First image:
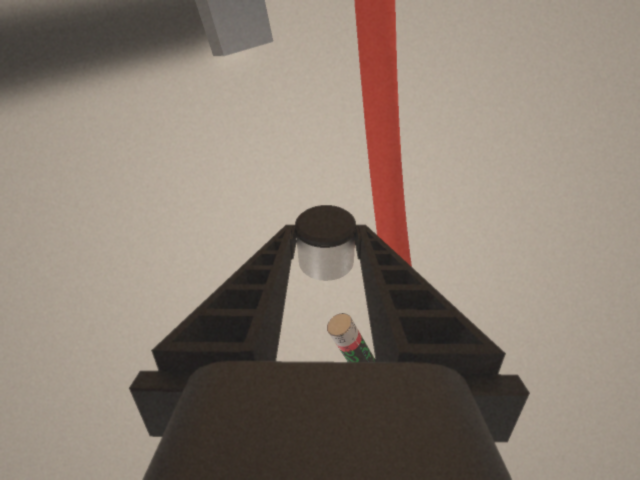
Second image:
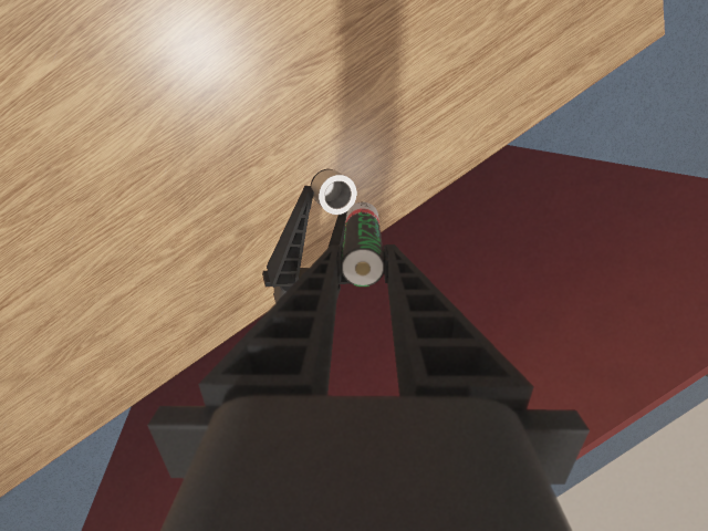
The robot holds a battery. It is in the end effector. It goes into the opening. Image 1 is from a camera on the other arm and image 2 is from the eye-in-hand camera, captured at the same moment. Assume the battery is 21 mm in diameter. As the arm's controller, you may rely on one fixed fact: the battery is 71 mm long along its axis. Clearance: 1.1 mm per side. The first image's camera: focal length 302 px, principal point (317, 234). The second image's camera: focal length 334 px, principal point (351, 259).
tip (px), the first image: (339, 324)
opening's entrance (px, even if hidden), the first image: (326, 260)
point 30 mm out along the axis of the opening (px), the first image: (326, 292)
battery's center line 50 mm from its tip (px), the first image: (361, 360)
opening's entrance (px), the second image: (338, 195)
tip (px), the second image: (362, 217)
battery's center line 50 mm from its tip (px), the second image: (362, 249)
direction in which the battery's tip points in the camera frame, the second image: [0.03, -0.45, 0.89]
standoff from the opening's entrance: 70.3 mm
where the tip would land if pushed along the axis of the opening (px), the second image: (329, 191)
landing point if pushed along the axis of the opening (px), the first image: (340, 257)
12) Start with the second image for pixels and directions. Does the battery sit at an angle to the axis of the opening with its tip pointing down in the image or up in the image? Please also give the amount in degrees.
up, 0.9°
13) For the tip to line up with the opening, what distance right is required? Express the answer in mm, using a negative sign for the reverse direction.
8.1
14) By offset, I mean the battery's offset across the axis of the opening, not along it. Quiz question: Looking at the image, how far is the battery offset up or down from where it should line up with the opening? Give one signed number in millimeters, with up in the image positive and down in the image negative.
+4.0 mm
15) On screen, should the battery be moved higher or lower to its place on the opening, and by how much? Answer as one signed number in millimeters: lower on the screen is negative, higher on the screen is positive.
-4.0 mm
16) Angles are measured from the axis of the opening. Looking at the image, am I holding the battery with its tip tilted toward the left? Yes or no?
No
